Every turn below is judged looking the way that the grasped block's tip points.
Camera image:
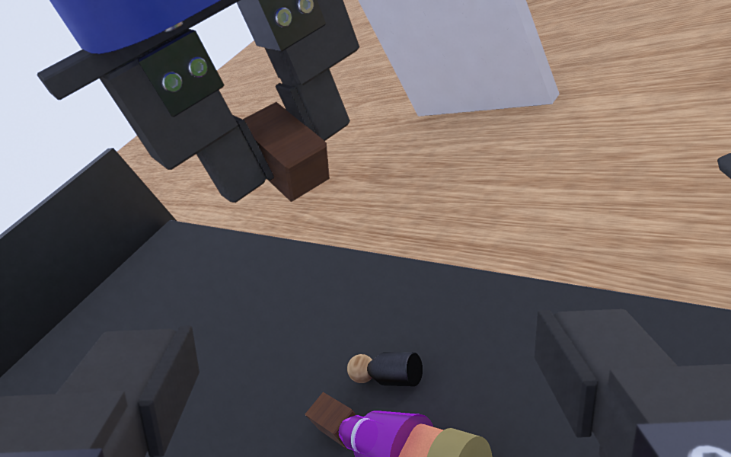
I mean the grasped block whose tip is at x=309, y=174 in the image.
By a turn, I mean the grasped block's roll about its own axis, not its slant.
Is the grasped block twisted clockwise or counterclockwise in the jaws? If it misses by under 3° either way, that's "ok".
Counterclockwise
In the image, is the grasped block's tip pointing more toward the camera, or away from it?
Toward
